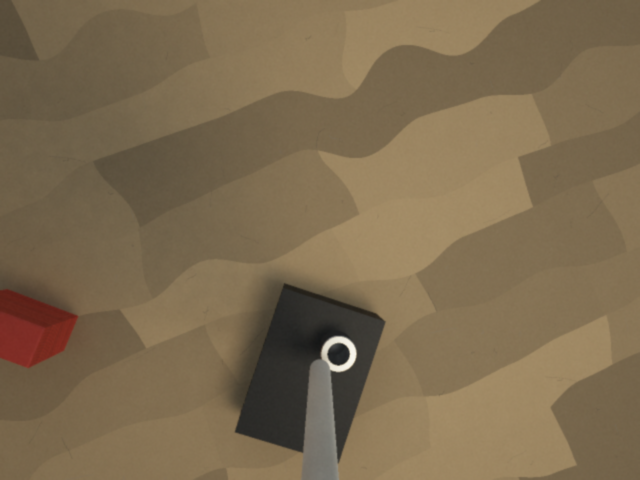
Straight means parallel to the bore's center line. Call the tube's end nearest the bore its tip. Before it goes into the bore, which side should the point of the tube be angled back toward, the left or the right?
It should be angled back toward the left.

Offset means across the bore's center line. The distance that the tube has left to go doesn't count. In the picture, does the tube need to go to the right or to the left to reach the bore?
It needs to go to the right.

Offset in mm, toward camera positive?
-2.1 mm
